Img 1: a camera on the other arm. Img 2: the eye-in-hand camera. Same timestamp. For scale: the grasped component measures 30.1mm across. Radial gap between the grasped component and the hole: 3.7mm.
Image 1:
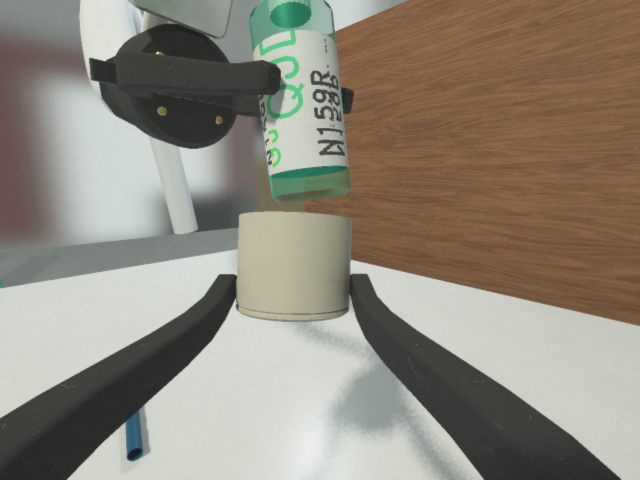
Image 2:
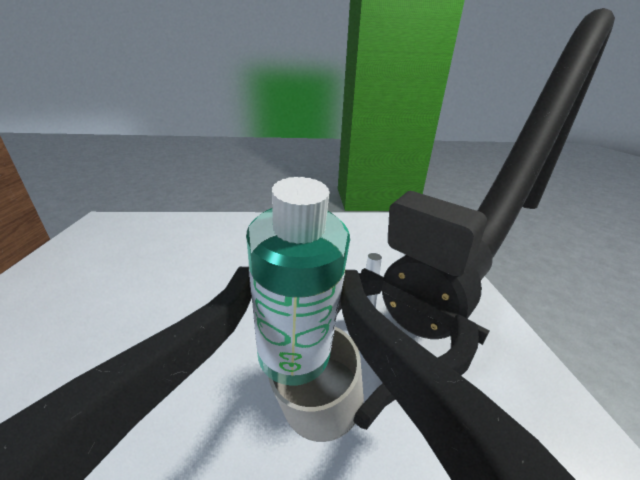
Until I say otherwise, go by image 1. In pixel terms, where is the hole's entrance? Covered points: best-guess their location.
[296, 218]
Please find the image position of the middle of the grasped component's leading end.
[311, 198]
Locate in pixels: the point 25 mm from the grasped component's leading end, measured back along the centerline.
[304, 131]
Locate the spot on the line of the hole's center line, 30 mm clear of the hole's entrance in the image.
[299, 137]
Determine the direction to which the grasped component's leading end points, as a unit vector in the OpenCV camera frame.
[0.11, 0.99, 0.13]
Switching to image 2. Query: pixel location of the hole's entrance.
[313, 362]
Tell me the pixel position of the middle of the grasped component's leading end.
[293, 352]
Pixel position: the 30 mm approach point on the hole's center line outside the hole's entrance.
[302, 319]
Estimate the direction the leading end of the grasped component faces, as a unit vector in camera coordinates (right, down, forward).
[-0.07, 0.78, 0.62]
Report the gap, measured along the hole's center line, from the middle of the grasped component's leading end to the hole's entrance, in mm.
9
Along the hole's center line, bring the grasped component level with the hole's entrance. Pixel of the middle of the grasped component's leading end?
[297, 363]
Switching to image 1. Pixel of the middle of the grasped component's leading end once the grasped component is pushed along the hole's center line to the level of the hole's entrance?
[311, 220]
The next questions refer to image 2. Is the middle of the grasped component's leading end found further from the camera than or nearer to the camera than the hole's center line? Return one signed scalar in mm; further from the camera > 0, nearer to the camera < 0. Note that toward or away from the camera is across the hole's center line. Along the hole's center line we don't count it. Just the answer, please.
2
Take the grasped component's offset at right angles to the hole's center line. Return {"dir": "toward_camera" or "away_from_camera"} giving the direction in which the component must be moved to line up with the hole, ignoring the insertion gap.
{"dir": "toward_camera"}
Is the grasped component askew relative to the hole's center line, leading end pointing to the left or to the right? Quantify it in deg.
11.3° left
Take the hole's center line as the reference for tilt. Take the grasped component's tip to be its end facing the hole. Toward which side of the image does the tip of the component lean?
Left
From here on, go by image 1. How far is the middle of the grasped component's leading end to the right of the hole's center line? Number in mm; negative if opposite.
6
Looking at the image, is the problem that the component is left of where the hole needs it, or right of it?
It's right of it.
